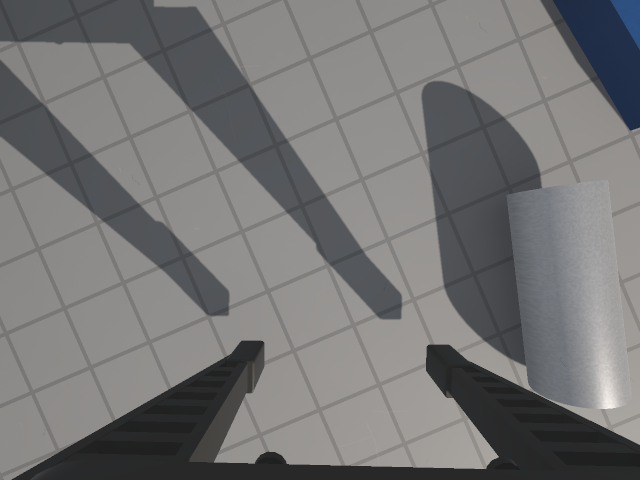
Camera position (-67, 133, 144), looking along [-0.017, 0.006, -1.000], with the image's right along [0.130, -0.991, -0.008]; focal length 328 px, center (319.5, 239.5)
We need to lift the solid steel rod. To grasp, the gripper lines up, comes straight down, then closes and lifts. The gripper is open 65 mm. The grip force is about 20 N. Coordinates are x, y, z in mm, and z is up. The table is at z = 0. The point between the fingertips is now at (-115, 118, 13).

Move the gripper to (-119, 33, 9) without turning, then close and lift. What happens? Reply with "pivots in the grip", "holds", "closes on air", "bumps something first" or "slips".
slips

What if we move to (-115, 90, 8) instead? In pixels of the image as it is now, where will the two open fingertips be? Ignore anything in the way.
(332, 359) and (489, 363)

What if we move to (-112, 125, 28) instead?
(238, 360) and (421, 364)

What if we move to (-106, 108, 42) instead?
(281, 365) and (489, 370)
